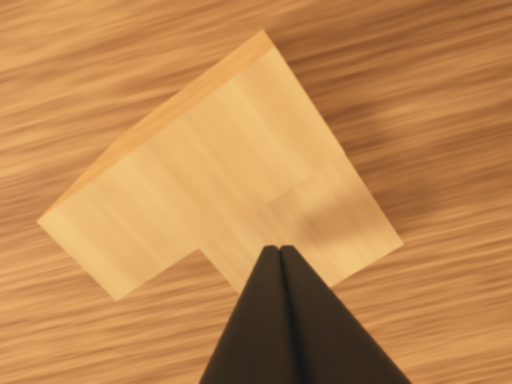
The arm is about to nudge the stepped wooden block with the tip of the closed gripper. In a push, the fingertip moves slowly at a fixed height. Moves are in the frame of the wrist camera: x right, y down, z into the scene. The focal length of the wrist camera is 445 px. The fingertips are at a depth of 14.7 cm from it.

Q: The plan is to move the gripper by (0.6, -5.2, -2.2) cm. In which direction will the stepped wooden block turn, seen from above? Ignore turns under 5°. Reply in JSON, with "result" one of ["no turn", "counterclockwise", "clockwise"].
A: {"result": "counterclockwise"}

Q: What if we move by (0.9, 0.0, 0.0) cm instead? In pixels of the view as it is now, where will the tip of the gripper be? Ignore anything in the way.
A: (306, 259)
